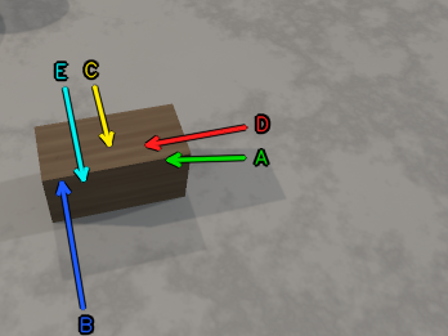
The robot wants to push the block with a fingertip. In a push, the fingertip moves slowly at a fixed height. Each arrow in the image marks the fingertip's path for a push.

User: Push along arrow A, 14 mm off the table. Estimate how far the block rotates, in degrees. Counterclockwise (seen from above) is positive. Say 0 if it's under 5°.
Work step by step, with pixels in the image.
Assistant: The push goes from (243, 157) to (168, 160).
In the image, it goes mostly left.
The center of mass is at (112, 163).
The push's line passes through the center of mass.
Pushing left, through the center of mass, slides it with almost no turn.
Answer: 0
